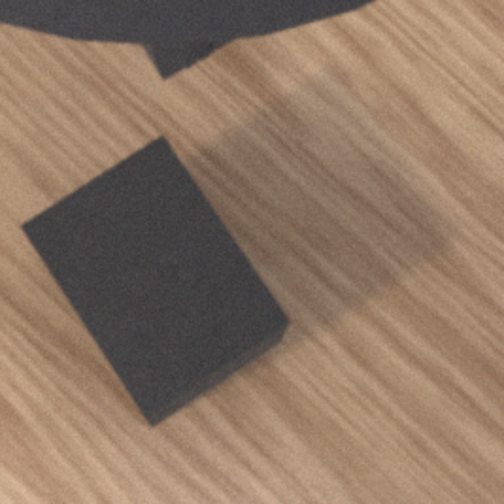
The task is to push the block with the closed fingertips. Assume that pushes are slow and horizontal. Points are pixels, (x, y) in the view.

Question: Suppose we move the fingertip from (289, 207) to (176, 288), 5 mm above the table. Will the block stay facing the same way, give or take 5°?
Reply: Yes
